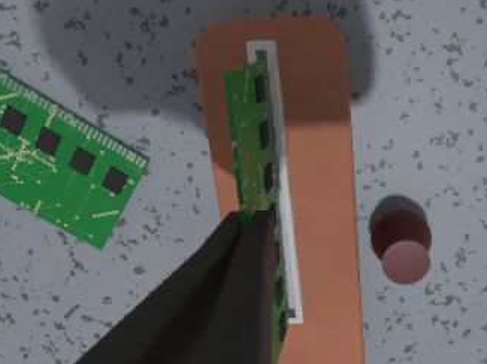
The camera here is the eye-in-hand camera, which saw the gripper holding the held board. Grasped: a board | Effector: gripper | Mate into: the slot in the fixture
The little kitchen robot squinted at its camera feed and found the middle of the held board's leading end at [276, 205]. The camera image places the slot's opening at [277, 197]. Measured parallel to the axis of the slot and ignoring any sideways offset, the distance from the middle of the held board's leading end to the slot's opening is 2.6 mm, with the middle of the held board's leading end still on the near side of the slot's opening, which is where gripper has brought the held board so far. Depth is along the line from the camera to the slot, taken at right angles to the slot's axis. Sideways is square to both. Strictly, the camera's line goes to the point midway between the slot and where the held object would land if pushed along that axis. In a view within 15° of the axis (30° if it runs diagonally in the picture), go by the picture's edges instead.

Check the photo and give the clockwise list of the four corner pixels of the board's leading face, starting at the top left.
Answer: [261, 68], [266, 68], [288, 318], [284, 318]

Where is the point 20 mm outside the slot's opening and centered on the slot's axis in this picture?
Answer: [269, 216]

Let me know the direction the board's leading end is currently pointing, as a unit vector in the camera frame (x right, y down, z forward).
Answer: [0.05, -0.39, 0.92]

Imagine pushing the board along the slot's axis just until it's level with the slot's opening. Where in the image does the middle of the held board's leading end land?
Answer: [277, 202]

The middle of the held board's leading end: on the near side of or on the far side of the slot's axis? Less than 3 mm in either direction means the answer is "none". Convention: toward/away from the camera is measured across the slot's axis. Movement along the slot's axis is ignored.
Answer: none

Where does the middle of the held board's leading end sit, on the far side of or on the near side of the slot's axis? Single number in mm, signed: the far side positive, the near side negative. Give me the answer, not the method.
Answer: +2

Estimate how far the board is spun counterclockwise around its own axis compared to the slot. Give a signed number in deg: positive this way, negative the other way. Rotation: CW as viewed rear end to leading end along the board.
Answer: -1.3

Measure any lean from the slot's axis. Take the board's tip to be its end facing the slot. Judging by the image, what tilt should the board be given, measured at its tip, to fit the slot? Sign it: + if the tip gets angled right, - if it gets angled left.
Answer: -2.1°

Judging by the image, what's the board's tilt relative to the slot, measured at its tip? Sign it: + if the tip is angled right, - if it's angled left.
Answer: 2.1°
